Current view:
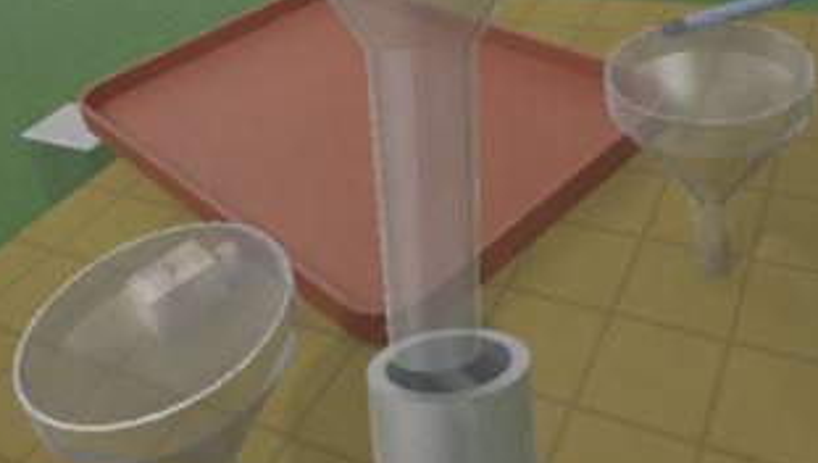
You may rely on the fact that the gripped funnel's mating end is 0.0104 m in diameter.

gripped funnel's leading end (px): (435, 353)
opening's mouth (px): (448, 362)
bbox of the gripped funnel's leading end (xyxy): [390, 337, 480, 371]
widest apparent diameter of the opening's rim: 128 px
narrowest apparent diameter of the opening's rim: 56 px
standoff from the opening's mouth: 2.0 mm
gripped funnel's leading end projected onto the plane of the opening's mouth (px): (437, 374)
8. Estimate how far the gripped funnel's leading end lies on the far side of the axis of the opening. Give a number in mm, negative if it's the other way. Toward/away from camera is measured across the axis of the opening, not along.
-2.4
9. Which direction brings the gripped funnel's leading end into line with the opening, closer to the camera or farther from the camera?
farther
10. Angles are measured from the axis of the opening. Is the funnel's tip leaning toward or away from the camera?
It's leaning toward the camera.
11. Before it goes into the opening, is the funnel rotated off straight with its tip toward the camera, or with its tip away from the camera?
It's rotated with its tip toward the camera.
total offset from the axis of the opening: 2.7 mm
